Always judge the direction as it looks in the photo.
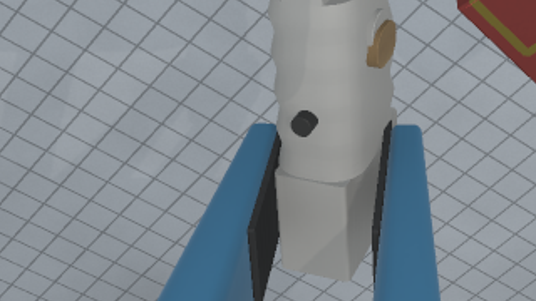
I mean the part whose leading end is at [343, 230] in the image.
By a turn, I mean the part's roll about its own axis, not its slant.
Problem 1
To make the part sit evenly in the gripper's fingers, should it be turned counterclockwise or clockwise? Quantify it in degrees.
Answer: 17° counterclockwise
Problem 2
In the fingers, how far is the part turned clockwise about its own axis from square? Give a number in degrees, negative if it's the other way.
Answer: 17
